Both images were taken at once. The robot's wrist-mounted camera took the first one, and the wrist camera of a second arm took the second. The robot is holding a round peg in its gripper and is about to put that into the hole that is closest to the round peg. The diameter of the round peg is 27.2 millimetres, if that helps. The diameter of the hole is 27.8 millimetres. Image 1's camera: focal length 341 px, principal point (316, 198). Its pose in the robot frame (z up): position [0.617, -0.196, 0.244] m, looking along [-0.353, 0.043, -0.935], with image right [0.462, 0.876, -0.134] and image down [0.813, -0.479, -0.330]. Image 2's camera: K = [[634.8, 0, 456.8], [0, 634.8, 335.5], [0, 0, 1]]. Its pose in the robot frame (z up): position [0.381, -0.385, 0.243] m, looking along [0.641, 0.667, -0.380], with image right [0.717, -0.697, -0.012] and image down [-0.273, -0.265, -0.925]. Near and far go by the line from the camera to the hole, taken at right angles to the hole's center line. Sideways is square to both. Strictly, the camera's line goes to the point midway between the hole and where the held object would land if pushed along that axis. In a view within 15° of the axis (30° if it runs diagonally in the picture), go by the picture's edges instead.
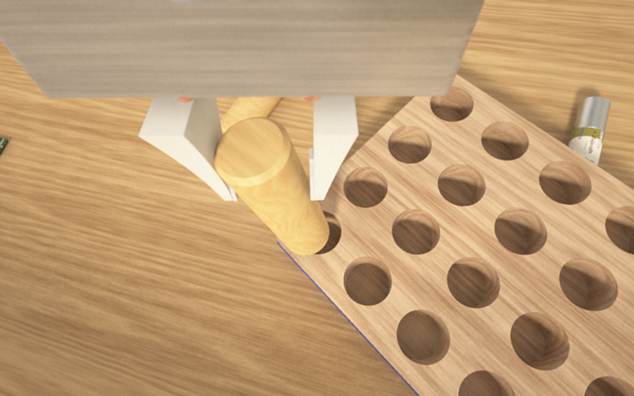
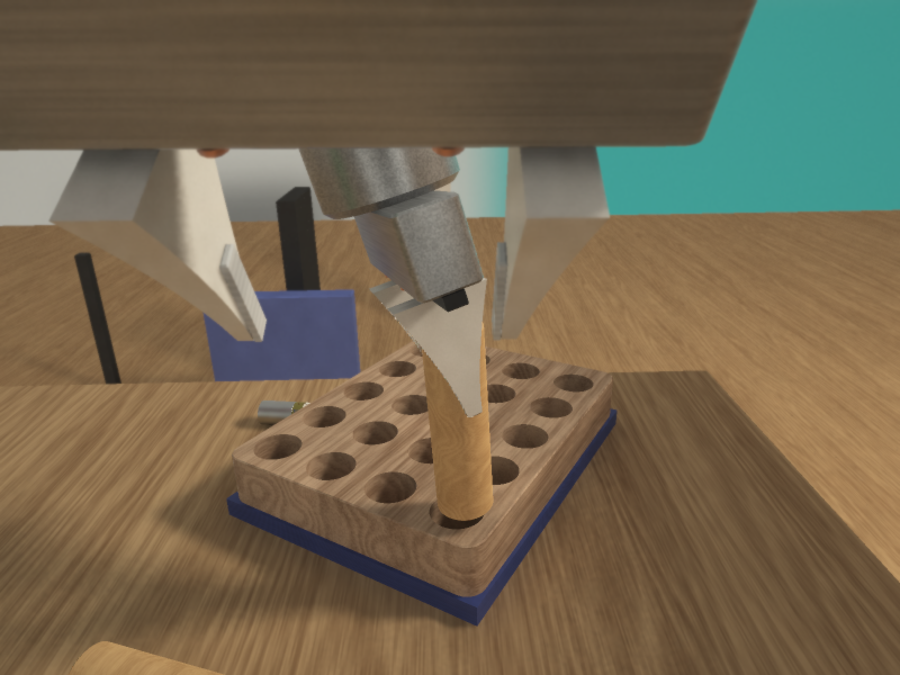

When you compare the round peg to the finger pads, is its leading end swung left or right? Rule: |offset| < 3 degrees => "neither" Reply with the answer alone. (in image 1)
Right
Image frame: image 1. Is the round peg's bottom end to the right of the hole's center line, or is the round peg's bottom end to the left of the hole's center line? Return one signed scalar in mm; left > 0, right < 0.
+6.6
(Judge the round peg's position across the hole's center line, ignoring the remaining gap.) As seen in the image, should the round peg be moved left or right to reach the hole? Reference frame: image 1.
Right
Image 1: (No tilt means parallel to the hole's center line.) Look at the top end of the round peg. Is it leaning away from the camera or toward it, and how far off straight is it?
Away from the camera, 4 degrees
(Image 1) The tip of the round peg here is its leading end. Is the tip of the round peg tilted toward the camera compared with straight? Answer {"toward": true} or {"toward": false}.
{"toward": true}
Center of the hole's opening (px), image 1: (318, 231)
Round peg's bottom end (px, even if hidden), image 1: (306, 233)
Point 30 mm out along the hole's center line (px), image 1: (311, 218)
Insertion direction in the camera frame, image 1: [0.13, 0.33, 0.93]
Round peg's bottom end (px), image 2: (465, 504)
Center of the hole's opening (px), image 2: (456, 510)
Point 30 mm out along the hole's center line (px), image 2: (456, 459)
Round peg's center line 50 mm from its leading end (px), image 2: (458, 417)
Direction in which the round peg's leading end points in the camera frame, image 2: [0.07, 0.90, 0.43]
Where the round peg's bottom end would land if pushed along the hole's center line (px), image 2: (465, 517)
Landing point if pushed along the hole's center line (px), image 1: (309, 236)
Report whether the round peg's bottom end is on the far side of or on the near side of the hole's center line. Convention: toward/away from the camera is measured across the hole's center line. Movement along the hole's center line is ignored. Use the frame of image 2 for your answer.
Near side
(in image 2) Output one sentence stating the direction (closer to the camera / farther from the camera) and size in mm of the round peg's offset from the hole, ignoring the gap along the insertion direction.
The round peg is 5.1 mm closer to the camera.
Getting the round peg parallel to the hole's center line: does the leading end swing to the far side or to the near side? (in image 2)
Near side
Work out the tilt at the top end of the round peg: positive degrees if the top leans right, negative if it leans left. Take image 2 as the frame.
-3°
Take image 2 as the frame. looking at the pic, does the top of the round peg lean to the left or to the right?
left
